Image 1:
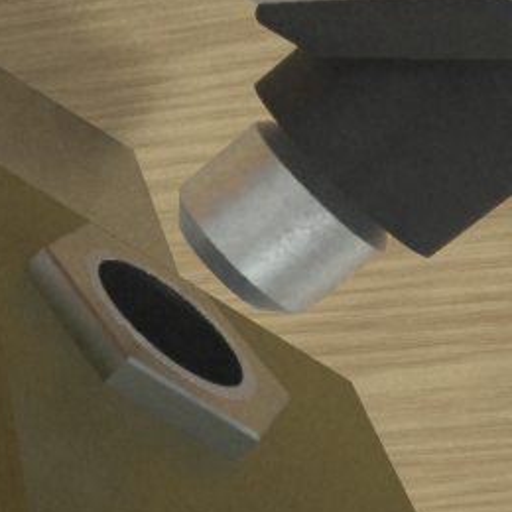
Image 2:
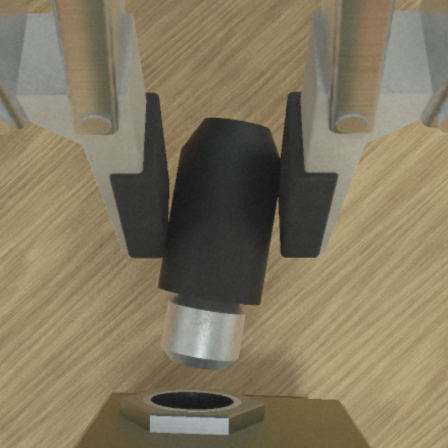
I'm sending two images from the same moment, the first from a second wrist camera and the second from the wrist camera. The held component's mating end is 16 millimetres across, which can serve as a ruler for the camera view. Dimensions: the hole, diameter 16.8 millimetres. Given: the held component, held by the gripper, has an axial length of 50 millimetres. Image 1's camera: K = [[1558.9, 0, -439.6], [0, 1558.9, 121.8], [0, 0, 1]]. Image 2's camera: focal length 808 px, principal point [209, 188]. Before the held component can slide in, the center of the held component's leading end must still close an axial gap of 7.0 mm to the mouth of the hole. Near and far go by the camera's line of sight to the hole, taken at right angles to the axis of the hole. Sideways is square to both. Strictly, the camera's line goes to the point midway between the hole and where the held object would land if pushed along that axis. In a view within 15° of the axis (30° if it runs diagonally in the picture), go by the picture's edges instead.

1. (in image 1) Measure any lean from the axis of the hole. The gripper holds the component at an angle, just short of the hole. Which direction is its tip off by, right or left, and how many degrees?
Left, 7 degrees
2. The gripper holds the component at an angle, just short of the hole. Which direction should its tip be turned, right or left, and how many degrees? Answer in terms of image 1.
Right, 7 degrees
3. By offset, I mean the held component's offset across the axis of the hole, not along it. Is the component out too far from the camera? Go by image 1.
Yes
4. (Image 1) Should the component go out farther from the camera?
No
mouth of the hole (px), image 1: [169, 321]
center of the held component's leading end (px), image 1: [221, 263]
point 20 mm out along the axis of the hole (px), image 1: [317, 170]
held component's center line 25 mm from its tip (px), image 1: [442, 86]
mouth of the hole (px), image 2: [192, 400]
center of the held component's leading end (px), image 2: [197, 363]
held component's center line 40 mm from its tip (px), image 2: [229, 170]
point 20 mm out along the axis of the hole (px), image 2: [195, 300]
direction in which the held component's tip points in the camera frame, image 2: [-0.16, 0.99, -0.05]
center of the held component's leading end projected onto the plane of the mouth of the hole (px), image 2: [196, 398]
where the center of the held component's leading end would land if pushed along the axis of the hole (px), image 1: [172, 313]
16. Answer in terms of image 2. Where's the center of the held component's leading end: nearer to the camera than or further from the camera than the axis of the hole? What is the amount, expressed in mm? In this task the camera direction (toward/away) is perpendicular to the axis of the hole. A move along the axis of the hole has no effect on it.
further, 2.1 mm
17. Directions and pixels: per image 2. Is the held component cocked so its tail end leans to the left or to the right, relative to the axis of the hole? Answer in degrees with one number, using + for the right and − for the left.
+8
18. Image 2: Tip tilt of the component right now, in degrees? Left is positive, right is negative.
+8°
